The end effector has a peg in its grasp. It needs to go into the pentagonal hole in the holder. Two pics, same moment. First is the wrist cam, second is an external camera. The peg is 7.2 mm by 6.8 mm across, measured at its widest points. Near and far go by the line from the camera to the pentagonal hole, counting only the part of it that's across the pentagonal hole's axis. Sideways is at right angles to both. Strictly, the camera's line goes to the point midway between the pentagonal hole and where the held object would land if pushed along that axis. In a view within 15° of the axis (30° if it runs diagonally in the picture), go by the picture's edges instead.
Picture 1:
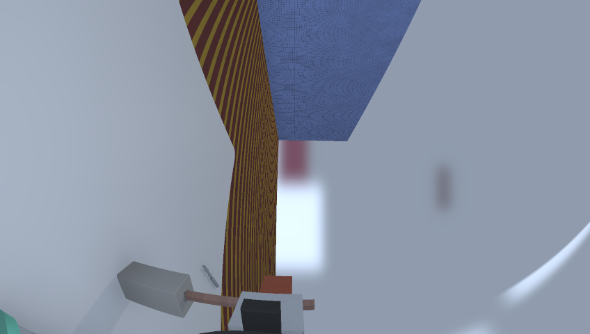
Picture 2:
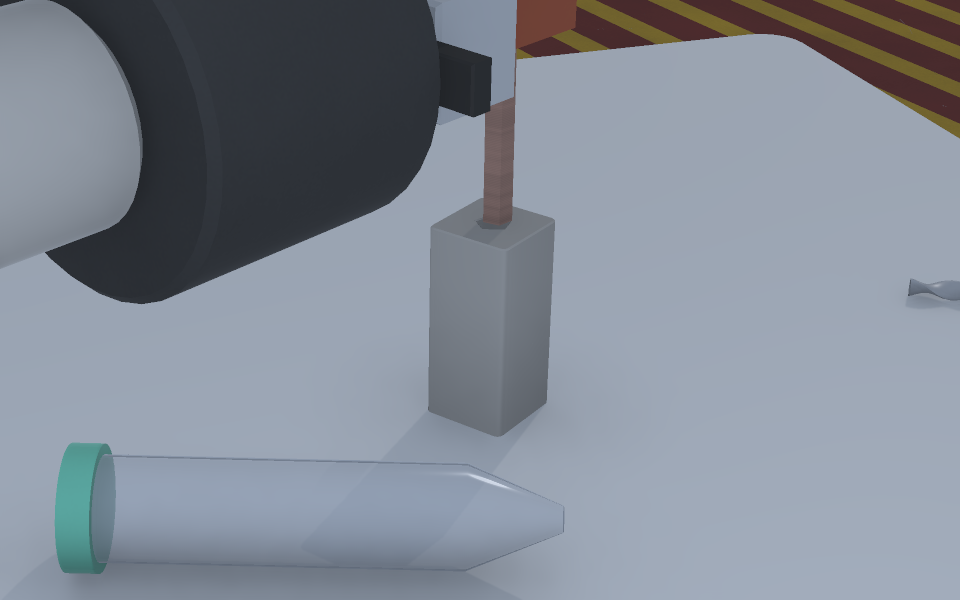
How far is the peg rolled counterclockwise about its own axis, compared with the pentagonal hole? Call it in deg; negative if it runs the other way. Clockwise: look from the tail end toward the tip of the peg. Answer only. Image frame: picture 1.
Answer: -28
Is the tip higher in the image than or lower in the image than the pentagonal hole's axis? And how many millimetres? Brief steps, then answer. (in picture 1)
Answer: Tip at (187, 294), pentagonal hole at (186, 296)
Gap along the axis ≈ 0.2 mm
Pushed straight in, it lands at (187, 294)
Its miss has a component of 1.8 px toward the top of the picture
Scale that way ≈ 1.42 px/mm
Offset = 1.8 / 1.42 = 1.3 mm
Answer: 1.3 mm higher
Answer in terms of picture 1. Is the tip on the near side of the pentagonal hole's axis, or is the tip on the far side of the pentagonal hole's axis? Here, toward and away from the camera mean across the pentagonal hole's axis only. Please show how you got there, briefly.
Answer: Picture 1: tip at (187, 294), pentagonal hole at (186, 296)
Picture 2: tip at (496, 219), pentagonal hole at (493, 222)
Let g be the gap along the axis, d the offset away from picture 1's camera, and s the offset downward in picture 1
s ≈ -1.3 mm
In picture 1 it looks 0.7 mm out along the axis: 0.89 g + 0.46 d = 0.7
In picture 2 it looks 0.8 mm across the axis (right is positive): 0.98 d + 0.2 s = 0.8
Solving: g = 0.2 mm, d = 1.1 mm
Answer: Far side
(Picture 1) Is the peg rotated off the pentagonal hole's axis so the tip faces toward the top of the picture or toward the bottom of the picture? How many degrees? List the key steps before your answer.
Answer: Tip at (187, 294)
50 mm back along its center line: (261, 304)
If it were straight, that would be at (261, 305)
The difference has a component of 1.4 px toward the top of the picture
At about 1.53 px/mm, that's 1.4 / 1.53 = 0.9 mm
Its tail end leans asin(0.9 / 50) = 1° that way, so its tip points toward the bottom of the picture
Answer: 1° down
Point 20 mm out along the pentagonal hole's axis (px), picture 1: (214, 301)
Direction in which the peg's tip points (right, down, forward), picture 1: [-1.00, 0.01, -0.01]
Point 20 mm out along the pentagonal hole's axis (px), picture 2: (495, 146)
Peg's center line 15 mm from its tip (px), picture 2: (498, 162)
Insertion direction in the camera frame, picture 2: [-0.02, 0.89, 0.45]
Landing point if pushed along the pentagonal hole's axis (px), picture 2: (496, 220)
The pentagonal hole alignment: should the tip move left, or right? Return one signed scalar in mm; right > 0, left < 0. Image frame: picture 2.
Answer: -0.8
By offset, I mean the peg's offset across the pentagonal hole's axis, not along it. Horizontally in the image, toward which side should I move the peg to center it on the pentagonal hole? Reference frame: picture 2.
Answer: The left.
